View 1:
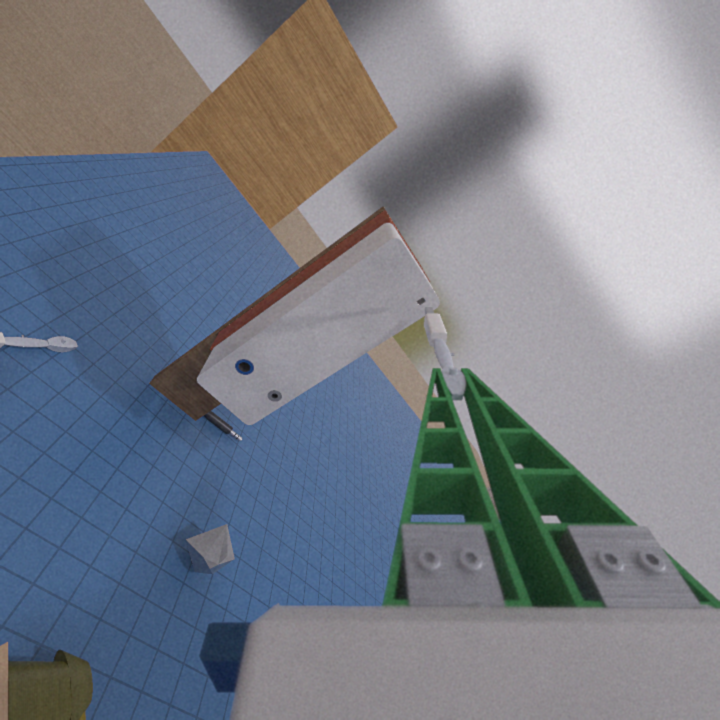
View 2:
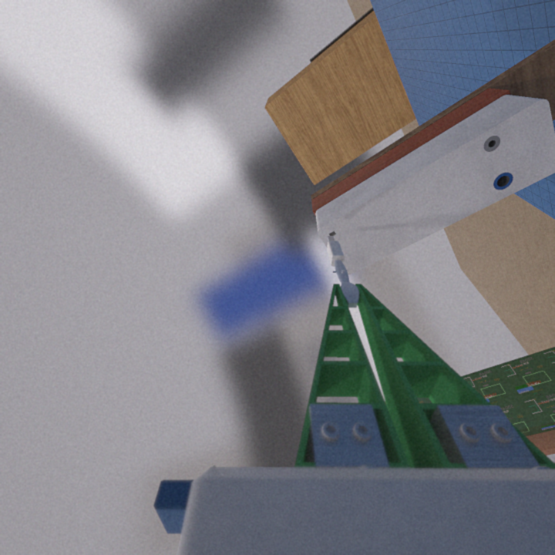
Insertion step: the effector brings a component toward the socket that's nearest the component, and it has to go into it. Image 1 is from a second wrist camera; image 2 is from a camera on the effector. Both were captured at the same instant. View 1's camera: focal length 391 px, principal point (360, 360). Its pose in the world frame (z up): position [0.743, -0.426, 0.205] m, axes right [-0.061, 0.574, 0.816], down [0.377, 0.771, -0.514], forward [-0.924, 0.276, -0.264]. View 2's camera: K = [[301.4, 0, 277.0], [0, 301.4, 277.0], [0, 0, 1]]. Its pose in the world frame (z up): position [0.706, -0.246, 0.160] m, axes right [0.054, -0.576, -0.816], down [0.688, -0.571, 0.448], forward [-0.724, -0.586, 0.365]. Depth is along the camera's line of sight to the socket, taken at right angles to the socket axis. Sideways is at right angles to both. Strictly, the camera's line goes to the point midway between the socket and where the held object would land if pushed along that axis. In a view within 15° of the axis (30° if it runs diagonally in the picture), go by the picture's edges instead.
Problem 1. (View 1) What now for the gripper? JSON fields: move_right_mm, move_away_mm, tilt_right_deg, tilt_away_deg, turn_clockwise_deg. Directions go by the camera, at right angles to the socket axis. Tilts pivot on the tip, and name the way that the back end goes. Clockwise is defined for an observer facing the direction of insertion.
{"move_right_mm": -1.6, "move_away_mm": -2.1, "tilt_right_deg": 3, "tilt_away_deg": 0, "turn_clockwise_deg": -36}
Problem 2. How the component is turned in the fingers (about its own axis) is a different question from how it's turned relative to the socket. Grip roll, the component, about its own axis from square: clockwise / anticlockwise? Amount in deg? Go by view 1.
Unclear from this view: probably between 18° clockwise and 19° anticlockwise. A closer look or another angle would help.
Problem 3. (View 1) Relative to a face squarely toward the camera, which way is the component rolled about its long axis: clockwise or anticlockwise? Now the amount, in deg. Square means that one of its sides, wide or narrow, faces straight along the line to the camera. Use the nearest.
Hard to tell from this view: probably between 40° clockwise and 3° clockwise. A closer look or another angle would help.
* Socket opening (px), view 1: (421, 301)
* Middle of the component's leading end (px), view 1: (428, 309)
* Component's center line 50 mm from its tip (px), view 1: (445, 361)
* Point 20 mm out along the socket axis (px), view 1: (428, 317)
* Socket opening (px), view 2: (332, 234)
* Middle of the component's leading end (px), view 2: (330, 237)
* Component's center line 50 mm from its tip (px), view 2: (343, 278)
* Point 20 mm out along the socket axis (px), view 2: (335, 248)
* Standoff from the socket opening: 7.6 mm
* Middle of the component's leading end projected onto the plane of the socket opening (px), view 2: (329, 232)
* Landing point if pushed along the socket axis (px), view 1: (425, 303)
